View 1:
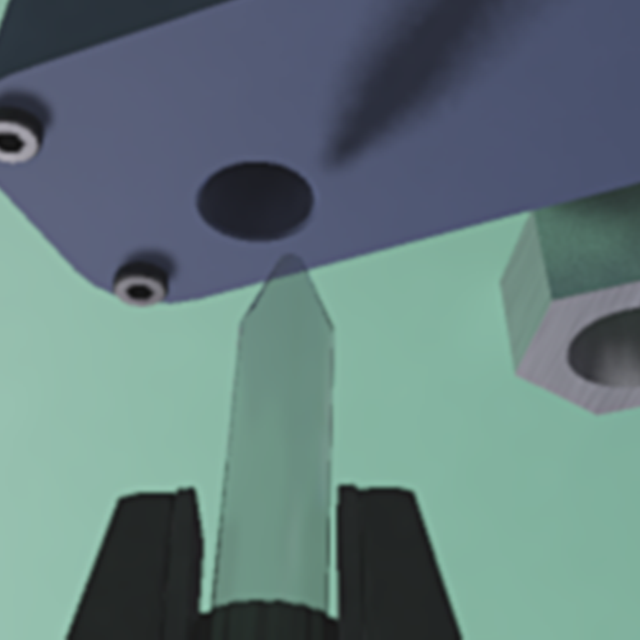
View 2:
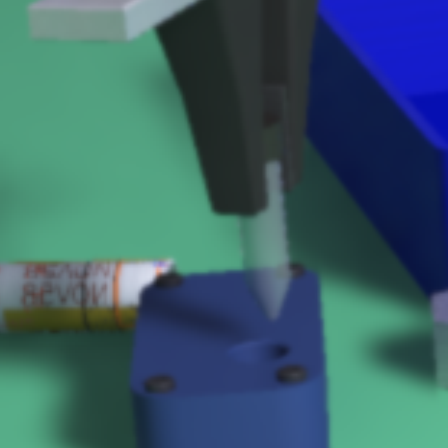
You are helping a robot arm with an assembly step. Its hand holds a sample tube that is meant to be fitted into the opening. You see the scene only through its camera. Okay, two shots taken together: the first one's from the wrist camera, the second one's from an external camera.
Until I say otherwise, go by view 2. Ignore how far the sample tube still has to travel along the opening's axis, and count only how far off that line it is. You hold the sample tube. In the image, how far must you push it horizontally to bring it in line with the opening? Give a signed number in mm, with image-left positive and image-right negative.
+2.8 mm
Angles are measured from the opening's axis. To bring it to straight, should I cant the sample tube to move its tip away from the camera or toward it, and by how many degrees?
Tip toward the camera, 2°
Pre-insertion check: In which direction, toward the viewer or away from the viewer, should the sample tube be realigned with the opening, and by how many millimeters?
Toward the viewer, 2.3 mm
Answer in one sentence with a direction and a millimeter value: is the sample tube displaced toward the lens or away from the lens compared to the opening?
It is displaced 2.3 mm away from the lens.
